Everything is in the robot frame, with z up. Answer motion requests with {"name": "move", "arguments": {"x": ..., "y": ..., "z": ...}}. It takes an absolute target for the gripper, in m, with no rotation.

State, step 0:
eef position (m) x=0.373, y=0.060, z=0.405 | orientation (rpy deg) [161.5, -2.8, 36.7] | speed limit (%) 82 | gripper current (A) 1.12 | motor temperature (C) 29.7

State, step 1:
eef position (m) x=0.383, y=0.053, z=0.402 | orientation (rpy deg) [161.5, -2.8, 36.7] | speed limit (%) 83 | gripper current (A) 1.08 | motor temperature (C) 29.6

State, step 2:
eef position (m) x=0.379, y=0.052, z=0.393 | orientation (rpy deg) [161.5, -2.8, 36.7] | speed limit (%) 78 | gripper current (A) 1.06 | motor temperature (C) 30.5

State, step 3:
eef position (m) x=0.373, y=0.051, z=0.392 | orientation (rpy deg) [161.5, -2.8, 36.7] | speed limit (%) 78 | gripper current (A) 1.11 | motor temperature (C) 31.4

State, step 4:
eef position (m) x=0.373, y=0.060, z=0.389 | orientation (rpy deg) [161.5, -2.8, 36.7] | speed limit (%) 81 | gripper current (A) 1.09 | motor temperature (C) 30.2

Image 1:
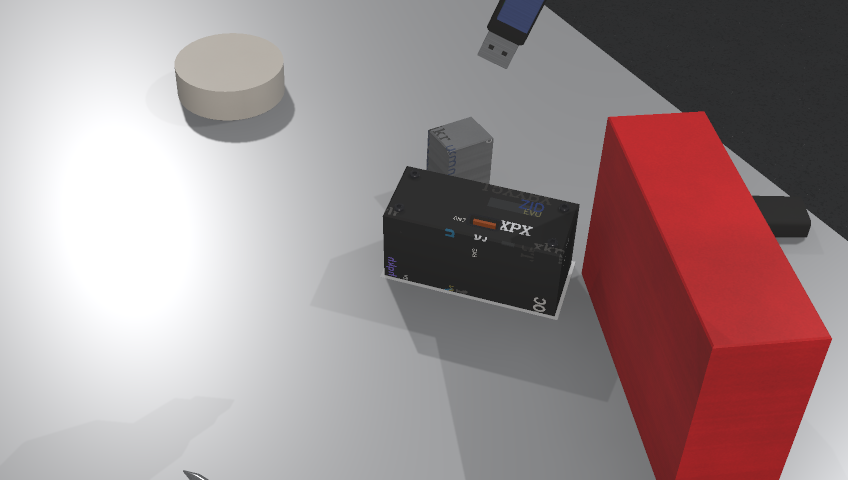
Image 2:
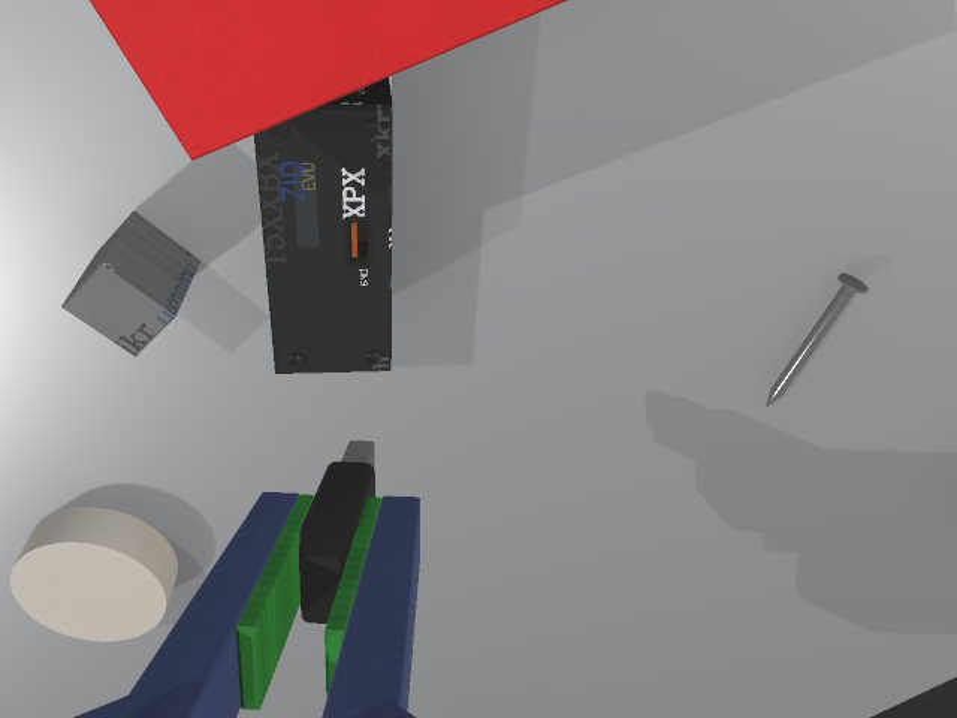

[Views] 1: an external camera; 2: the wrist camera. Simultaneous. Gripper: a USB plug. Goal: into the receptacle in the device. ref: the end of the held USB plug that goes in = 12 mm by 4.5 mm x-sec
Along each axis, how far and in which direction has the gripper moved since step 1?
x=-0.010, y=0.007, z=-0.013
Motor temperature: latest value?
30.2 C
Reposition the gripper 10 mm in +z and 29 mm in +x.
{"name": "move", "arguments": {"x": 0.402, "y": 0.060, "z": 0.399}}
